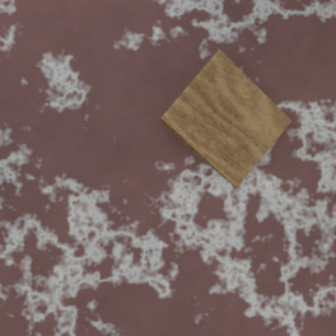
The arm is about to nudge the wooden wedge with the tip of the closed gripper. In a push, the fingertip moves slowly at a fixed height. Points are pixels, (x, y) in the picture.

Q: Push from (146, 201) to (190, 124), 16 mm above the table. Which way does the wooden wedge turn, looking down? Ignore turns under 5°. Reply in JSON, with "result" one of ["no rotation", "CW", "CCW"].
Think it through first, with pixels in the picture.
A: In the picture, it goes mostly up.
The center of mass is at (216, 112).
The push's line passes left of the center of mass.
Pushing up, left of the center of mass, turns it clockwise.
Answer: {"result": "CW"}
